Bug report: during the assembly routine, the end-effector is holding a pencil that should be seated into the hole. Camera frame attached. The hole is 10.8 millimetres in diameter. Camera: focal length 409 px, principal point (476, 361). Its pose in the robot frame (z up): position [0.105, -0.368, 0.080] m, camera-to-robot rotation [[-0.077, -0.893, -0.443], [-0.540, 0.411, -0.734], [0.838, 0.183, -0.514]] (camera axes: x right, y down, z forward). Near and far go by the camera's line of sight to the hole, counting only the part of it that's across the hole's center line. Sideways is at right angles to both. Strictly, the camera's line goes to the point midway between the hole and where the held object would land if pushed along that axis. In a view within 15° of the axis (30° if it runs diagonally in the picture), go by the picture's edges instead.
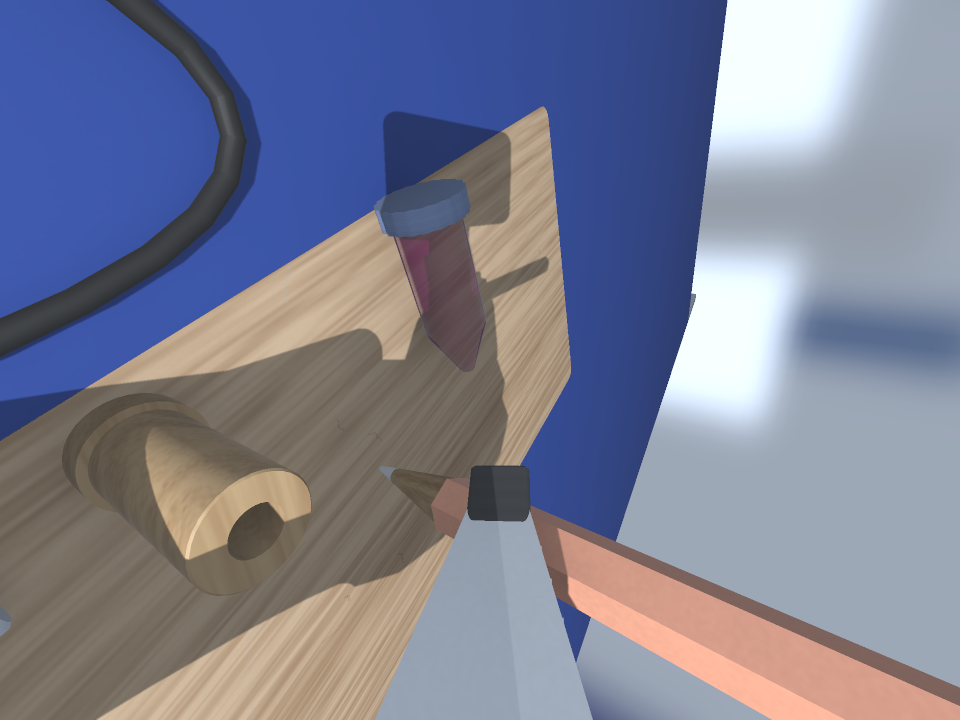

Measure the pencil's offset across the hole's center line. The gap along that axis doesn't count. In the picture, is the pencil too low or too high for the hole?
It's too high in the picture.
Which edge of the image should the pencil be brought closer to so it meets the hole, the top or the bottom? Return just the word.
bottom
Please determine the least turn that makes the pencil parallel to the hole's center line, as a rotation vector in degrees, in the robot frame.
[7, -6, 0]
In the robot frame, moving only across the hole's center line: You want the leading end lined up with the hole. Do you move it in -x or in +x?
-x
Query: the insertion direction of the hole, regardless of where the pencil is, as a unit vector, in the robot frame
[0.00, 0.00, -1.00]
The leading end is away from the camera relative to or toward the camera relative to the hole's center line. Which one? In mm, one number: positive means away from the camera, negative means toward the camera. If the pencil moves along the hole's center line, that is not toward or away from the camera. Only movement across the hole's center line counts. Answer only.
8
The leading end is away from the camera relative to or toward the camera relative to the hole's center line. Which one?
Away
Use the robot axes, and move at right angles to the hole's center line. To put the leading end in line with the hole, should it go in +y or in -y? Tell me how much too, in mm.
+y, 22 mm
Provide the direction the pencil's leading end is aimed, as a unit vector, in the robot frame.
[-0.11, -0.12, -0.99]
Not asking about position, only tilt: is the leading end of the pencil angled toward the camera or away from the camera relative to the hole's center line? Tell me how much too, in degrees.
Away, 9 degrees
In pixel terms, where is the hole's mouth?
(257, 530)
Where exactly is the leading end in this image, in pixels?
(381, 468)
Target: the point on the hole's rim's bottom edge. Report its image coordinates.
(237, 559)
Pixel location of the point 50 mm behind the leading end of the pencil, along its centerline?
(617, 584)
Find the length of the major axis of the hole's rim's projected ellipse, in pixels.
70 px
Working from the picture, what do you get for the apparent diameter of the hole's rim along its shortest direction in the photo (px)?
43 px
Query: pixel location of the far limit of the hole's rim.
(277, 538)
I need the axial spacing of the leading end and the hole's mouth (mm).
11 mm
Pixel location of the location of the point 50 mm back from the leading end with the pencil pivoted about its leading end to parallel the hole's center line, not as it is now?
(630, 578)
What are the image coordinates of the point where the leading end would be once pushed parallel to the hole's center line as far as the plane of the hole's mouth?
(344, 452)
